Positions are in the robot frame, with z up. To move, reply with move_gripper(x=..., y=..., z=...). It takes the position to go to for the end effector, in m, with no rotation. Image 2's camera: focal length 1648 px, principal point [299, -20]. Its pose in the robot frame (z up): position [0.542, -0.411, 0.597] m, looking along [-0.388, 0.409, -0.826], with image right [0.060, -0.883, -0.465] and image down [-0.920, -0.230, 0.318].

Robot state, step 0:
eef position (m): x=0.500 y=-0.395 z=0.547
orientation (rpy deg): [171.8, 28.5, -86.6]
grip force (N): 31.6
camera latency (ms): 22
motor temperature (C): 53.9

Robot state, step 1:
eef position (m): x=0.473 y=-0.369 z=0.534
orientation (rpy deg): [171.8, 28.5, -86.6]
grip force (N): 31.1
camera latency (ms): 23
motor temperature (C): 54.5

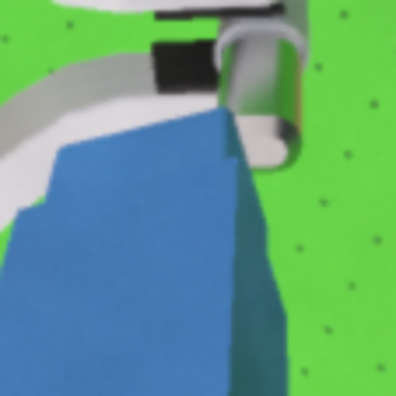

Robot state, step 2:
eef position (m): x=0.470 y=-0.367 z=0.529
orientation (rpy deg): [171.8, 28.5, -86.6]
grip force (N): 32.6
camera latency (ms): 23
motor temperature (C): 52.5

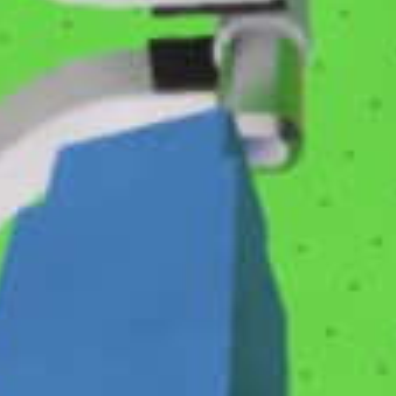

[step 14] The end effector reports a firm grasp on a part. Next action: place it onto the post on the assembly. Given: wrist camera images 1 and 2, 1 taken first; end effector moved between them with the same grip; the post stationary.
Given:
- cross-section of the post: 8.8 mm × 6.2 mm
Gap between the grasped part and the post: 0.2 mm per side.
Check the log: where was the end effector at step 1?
x=0.473 y=-0.369 z=0.534
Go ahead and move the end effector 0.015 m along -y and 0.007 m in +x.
move_gripper(x=0.477, y=-0.382, z=0.529)
